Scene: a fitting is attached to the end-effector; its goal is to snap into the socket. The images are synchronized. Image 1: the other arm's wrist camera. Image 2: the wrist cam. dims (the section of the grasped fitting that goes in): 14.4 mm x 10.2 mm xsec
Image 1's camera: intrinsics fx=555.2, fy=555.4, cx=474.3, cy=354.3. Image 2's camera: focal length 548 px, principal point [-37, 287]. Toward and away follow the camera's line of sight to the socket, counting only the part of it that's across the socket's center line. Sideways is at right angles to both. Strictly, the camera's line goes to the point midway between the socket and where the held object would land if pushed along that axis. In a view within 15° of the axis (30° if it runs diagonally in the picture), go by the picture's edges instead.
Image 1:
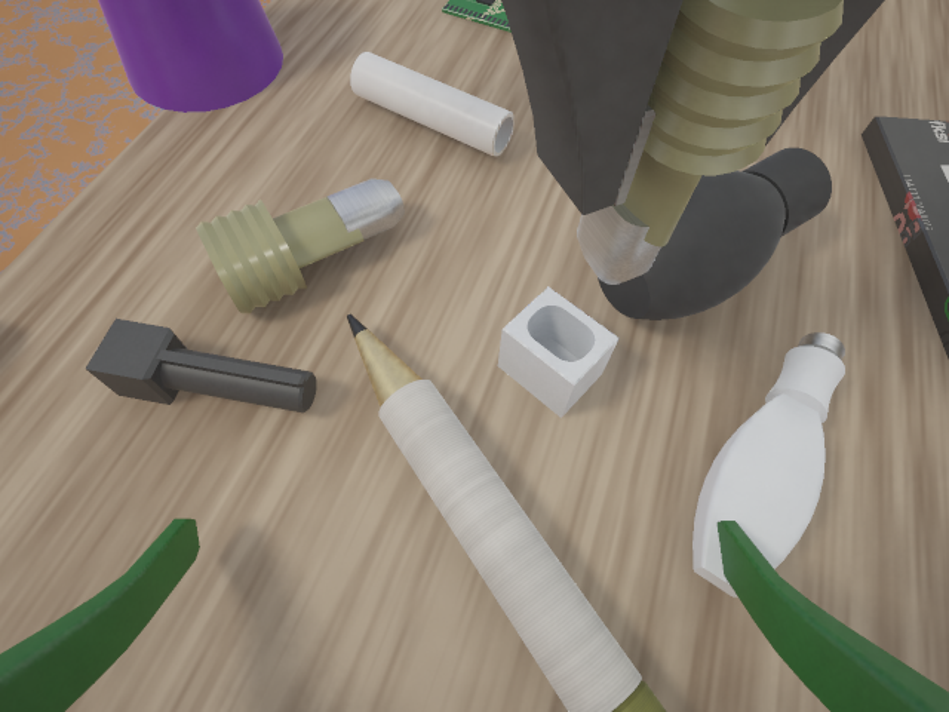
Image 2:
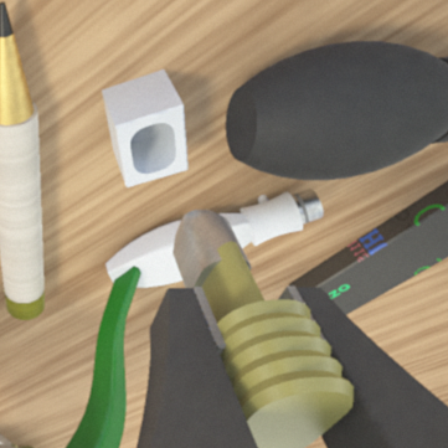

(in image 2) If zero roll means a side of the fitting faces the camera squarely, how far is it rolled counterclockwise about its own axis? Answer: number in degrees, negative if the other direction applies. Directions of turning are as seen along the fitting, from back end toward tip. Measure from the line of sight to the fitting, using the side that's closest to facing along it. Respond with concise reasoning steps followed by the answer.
Across its tip, its midline runs from [178, 226] to [209, 226]
Square to the camera, that would run from [178, 232] to [210, 219]
So it's rolled about 34° clockwise
Final answer: -34
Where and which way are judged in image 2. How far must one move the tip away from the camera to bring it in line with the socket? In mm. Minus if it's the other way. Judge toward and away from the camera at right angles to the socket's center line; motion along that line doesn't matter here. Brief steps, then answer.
Image 2: tip at [194, 226], socket at [153, 149]
Image 1: tip at [608, 261], socket at [560, 332]
Let g be the gap along the axis, d the offset away from image 2's camera, and s the offset to the right in image 2
s ≈ 1.4 mm
In image 2 it looks 20.0 mm out along the axis: 0.63 g + 0.77 d - 0.01 s = 20.0
In image 1 it looks 4.5 mm across the axis (right is positive): 0.98 d + 0.22 s = 4.5
Solving: g = 26.5 mm, d = 4.3 mm
Final answer: -4.3
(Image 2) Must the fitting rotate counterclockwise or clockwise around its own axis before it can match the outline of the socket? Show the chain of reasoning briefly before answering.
Across its tip, its midline runs from [178, 226] to [209, 226]
Matched to the socket, that would run from [178, 230] to [210, 222]
So it's rolled about 22° clockwise
Final answer: Counterclockwise
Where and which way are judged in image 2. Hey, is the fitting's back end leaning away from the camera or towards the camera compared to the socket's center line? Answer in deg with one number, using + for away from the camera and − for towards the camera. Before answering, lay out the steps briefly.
If it were straight, the fitting would be seen about 48° from end-on
It's seen about 48° from end-on
Its back end leans 48 - 48 = 0°
Final answer: 0
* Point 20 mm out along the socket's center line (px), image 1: [577, 277]
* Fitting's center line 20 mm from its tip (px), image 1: [641, 177]
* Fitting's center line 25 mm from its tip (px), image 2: [232, 311]
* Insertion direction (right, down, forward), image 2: [-0.02, -0.75, 0.66]
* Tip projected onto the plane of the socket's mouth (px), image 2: [163, 158]
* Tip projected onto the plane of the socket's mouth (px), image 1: [580, 336]
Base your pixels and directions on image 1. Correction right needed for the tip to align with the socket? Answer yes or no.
No
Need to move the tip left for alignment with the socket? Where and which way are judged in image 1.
Yes
